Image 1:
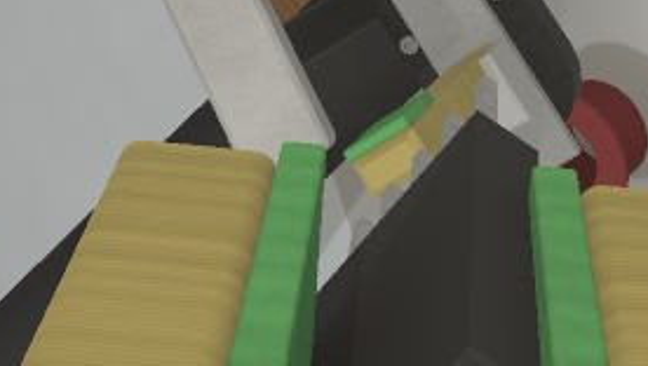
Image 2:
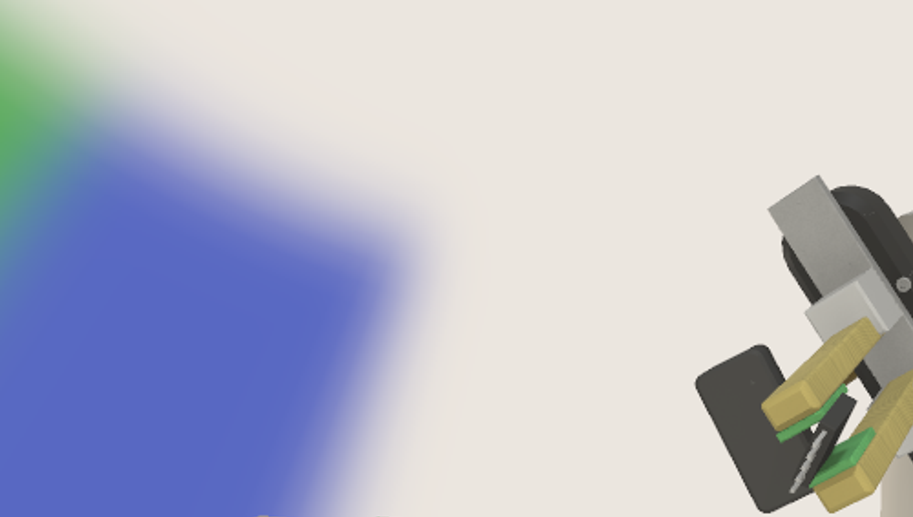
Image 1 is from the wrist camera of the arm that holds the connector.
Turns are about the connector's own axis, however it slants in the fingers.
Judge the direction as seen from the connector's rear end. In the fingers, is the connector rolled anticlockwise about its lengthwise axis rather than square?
No
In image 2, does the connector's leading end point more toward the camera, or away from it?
Toward
